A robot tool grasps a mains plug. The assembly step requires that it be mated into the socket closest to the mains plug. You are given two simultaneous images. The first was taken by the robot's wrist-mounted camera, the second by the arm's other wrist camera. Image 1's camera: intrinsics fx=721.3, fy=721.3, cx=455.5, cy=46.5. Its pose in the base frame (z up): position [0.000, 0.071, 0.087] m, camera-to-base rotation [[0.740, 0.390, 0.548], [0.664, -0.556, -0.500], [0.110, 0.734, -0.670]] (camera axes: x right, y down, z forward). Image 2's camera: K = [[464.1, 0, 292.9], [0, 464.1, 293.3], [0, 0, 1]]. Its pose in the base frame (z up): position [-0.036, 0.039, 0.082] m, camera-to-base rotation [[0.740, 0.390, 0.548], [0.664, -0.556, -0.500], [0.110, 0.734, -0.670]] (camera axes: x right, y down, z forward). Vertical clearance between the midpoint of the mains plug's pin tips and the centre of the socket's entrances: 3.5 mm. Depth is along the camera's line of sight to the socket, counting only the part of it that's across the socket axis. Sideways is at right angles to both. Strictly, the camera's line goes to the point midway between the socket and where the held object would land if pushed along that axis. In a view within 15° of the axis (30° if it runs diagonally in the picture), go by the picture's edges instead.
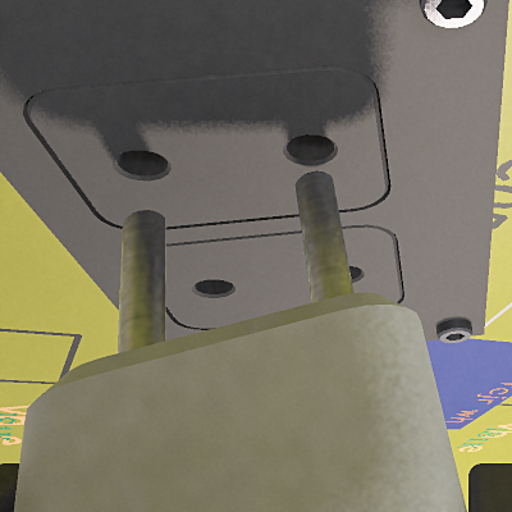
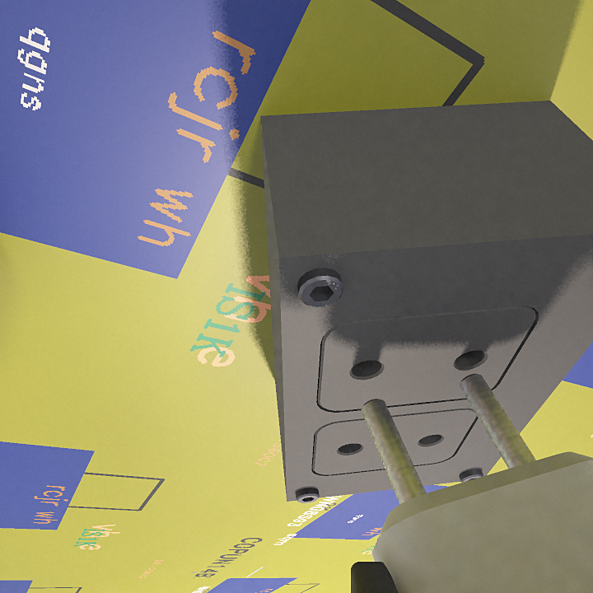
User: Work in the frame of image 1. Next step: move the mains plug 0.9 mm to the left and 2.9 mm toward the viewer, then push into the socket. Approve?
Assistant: No. Tilt the mains plug's back end 8.6° to the left and 2.8° away from the viewer, pivoting on its leading end. Then make that move, and push it straight in.
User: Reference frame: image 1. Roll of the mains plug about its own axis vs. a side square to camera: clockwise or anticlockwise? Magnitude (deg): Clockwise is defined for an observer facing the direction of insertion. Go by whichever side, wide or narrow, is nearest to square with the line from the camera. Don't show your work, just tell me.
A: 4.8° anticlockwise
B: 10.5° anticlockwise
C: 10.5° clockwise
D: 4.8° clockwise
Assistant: B
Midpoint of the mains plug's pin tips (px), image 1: [230, 198]
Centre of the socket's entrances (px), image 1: [227, 158]
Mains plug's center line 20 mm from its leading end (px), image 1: [243, 373]
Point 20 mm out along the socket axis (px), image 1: [205, 332]
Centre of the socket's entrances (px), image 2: [419, 365]
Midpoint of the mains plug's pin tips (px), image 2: [421, 391]
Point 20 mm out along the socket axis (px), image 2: [458, 477]
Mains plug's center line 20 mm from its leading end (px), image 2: [481, 504]
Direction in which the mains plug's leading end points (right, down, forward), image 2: [-0.27, -0.71, 0.65]
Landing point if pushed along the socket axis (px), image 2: [416, 374]
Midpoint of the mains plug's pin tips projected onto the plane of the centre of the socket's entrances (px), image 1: [233, 172]
